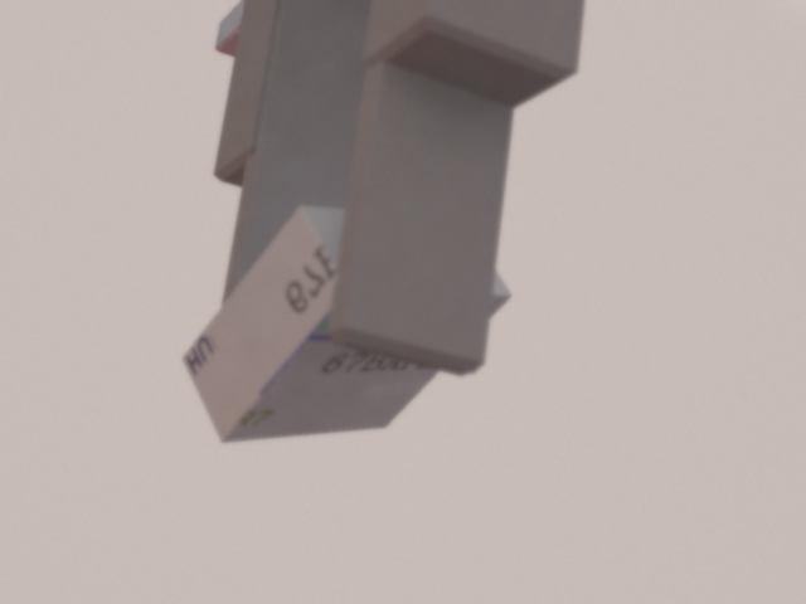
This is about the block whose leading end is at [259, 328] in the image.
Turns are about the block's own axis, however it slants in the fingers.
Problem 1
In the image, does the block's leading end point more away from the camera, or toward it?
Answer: Toward

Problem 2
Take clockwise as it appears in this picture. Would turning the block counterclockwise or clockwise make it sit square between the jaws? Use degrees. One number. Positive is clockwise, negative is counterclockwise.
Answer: 28
